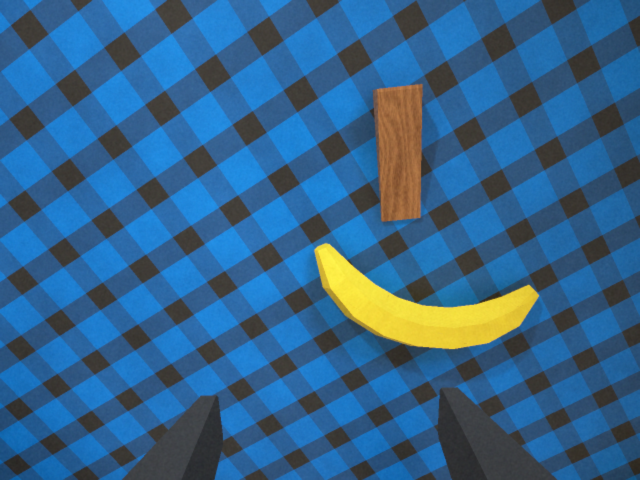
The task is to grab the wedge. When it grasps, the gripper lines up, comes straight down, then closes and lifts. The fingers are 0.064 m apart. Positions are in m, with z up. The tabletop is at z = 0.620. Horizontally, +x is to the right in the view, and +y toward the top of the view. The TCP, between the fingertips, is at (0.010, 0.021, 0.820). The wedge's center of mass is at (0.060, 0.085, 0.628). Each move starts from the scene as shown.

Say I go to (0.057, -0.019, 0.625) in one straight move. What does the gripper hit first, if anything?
The banana

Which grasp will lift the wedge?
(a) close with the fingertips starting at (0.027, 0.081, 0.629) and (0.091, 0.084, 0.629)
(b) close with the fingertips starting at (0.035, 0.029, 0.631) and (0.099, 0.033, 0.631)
(a)

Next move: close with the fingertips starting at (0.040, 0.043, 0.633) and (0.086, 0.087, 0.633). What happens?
It slips out as the fingers close.

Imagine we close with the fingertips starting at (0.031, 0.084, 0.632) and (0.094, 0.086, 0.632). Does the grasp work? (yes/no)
yes

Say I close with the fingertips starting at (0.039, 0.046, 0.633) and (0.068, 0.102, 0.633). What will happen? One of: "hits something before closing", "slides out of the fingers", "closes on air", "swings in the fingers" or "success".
hits something before closing

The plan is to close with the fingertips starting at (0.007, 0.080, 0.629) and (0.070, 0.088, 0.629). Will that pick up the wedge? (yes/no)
no

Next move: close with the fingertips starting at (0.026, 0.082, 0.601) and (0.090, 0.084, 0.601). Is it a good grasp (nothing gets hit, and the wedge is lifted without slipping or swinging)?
No.
